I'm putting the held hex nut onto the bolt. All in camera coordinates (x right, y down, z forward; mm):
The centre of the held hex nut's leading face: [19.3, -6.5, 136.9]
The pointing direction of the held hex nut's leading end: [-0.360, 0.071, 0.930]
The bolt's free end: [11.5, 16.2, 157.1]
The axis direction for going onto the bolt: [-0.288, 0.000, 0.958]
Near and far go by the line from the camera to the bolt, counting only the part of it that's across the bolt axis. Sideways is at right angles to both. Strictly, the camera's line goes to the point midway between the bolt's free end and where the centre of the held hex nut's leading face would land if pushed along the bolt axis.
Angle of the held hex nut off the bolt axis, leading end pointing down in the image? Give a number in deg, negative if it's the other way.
4.4
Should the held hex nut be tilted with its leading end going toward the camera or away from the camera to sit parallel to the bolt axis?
Away
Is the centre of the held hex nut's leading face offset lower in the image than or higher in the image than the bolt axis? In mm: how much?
Higher, 23 mm
